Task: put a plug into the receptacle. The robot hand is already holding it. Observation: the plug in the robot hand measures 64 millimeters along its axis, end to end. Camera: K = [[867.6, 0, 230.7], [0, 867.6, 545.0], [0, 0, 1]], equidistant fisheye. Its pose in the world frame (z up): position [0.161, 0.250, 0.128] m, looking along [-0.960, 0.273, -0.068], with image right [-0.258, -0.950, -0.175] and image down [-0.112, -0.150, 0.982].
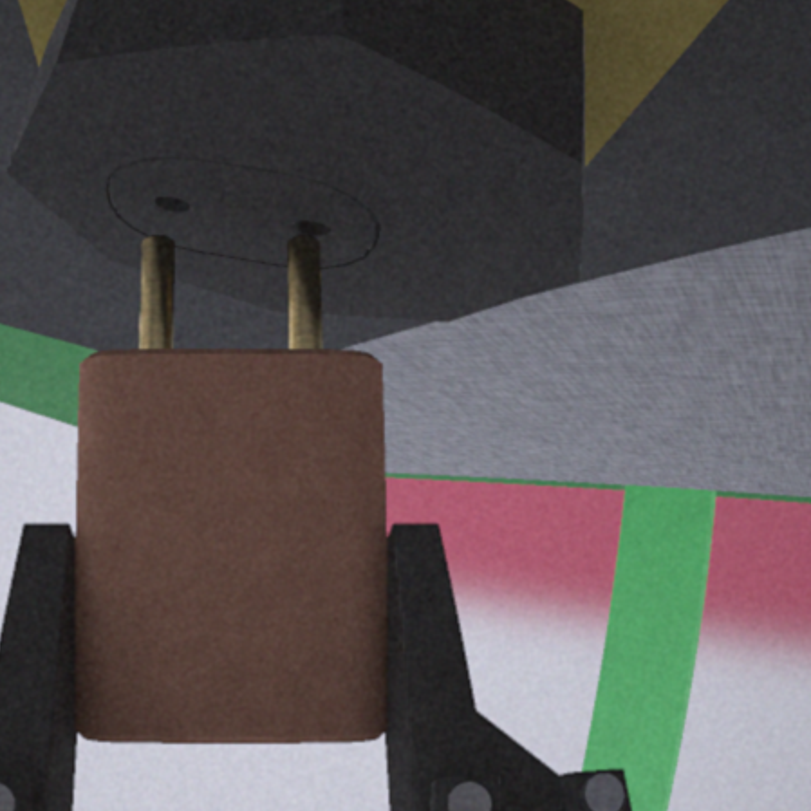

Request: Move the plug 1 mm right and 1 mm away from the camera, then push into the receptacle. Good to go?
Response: Not yet. Tilt the plug's back end 10.0° left, pivoting on its leading end. Then make that move, and slide it straight in.
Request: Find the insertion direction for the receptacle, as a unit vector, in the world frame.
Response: [0.00, 0.00, -1.00]
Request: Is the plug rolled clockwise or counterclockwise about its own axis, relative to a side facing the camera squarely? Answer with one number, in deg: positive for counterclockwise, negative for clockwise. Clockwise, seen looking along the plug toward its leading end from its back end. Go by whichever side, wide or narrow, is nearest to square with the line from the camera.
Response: 0.0
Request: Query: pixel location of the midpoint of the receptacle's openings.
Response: (241, 217)
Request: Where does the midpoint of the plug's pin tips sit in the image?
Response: (231, 238)
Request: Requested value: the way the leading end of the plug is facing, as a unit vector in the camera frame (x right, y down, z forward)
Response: [0.00, -1.00, 0.07]
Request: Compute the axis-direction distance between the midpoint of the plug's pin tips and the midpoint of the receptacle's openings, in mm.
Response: 4 mm
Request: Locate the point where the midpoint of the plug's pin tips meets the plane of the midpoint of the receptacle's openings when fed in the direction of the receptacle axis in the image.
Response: (236, 213)
